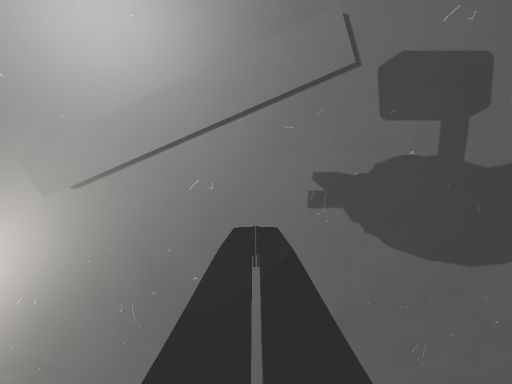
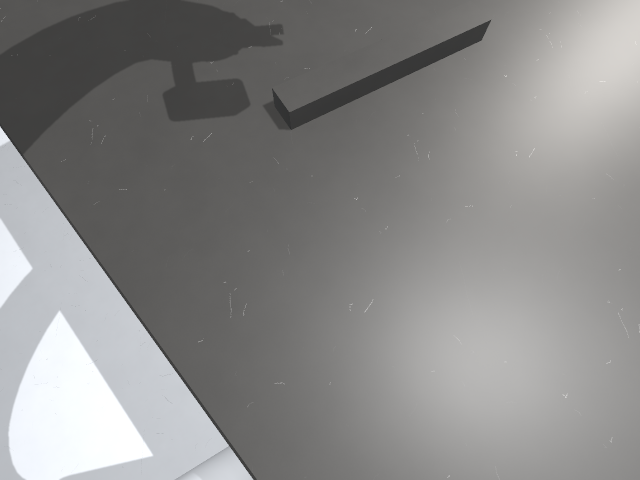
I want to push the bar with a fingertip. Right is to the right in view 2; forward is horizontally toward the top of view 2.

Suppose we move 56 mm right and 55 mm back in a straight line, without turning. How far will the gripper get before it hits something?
All the way
